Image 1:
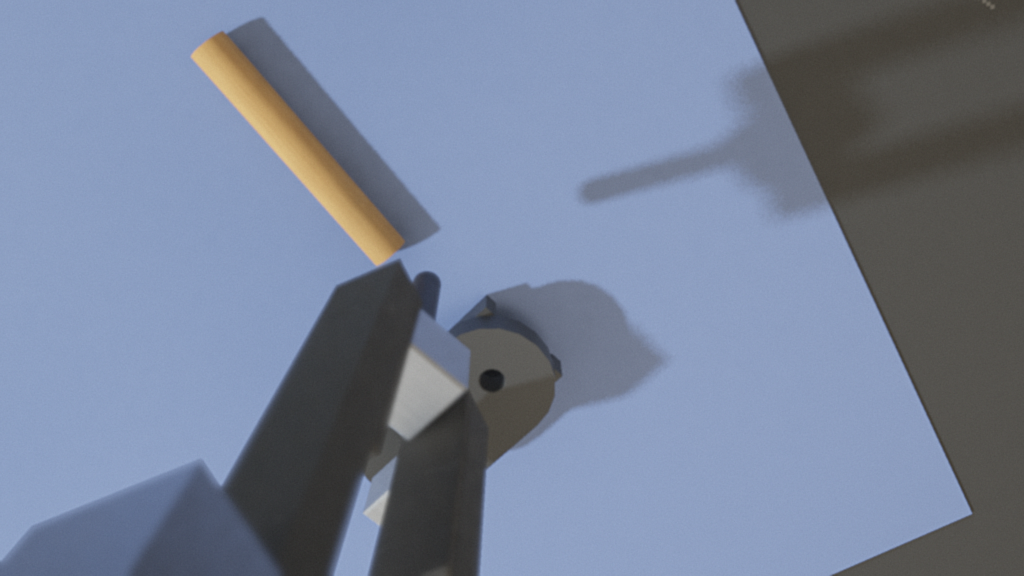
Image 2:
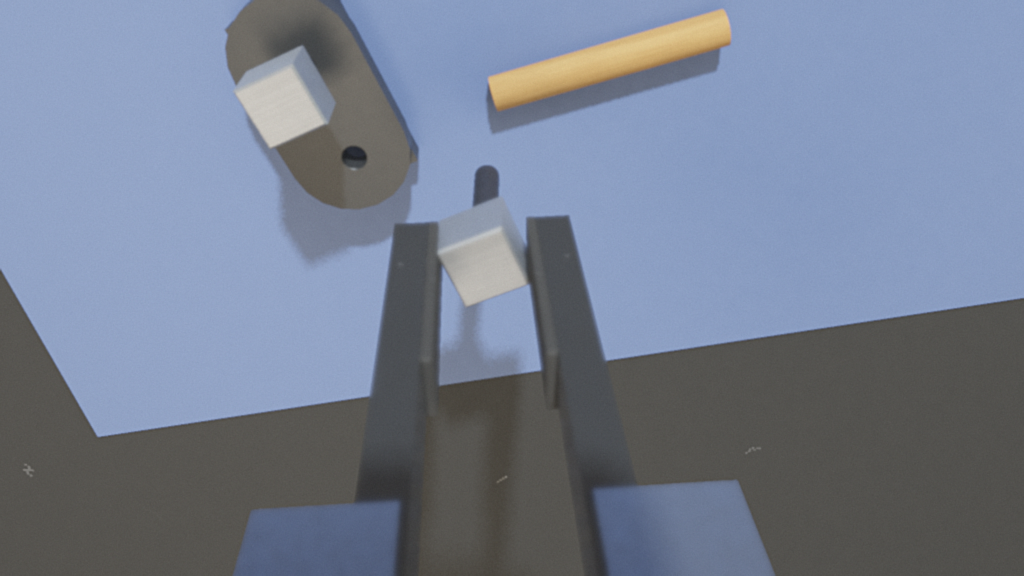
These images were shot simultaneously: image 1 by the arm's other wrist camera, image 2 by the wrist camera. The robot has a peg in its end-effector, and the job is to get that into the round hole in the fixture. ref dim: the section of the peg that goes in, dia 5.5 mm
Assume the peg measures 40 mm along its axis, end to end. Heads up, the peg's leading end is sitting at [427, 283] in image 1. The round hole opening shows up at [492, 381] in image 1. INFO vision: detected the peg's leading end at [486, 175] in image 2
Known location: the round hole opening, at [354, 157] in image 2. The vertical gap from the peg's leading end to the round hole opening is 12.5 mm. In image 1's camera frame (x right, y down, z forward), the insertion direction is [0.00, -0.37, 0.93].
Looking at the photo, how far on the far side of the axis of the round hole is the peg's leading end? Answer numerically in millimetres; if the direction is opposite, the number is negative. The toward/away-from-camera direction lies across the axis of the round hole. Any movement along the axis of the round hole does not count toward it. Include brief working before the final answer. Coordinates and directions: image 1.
Image 1: tip at [427, 283], round hole at [492, 381]
Image 2: tip at [486, 175], round hole at [354, 157]
Let g be the gap along the axis, d the offset away from image 1's camera, and s the offset to the right in image 1
s ≈ -15.9 mm
In image 1 it looks -18.0 mm out along the axis: 0.47 g + 0.88 d + 0.08 s = -18.0
In image 2 it looks 28.4 mm across the axis (right is positive): -0.98 d - 0.2 s = 28.4
Solving: g = 12.6 mm, d = -25.7 mm
So: -25.7
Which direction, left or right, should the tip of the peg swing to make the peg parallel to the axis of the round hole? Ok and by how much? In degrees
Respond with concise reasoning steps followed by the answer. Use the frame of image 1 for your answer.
Tip at [427, 283]
30 mm back along its center line: [412, 359]
If it were straight, that would be at [408, 352]
The difference has a component of 4.5 px right
At about 6.35 px/mm, that's 4.5 / 6.35 = 0.7 mm
Its tail end leans asin(0.7 / 30) = 1° that way, so its tip points left
So: right, 1 deg
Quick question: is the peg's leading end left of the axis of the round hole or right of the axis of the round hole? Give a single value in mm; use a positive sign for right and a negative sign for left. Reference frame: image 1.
-15.9
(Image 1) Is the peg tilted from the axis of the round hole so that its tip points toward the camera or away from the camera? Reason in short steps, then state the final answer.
Tip at [427, 283]
30 mm back along its center line: [412, 359]
If it were straight, that would be at [408, 352]
The difference has a component of 6.8 px away from the camera
At about 5.66 px/mm, that's 6.8 / 5.66 = 1.2 mm
Its tail end leans asin(1.2 / 30) = 2° that way, so its tip points toward the camera
So: toward
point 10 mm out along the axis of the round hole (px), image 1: [490, 403]
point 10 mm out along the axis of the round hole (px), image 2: [349, 176]
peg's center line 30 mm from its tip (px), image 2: [484, 242]
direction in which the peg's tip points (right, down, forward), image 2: [-0.01, -0.54, 0.84]
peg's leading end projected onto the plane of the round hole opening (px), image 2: [485, 152]
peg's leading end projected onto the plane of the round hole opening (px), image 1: [433, 261]
